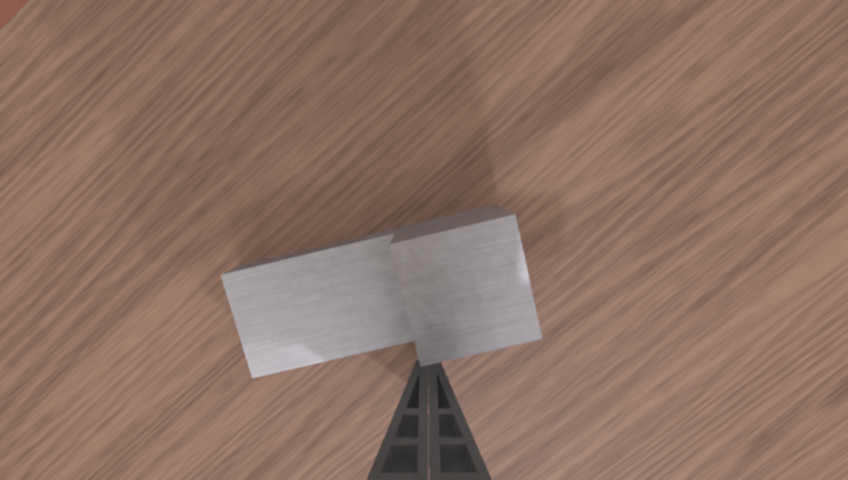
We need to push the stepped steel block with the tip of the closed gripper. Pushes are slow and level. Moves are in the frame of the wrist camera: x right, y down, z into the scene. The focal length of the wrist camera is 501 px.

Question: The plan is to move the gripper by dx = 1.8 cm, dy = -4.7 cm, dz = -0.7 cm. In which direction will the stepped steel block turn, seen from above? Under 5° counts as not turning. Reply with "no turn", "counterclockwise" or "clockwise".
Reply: counterclockwise

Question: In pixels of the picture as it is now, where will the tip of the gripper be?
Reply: (480, 251)
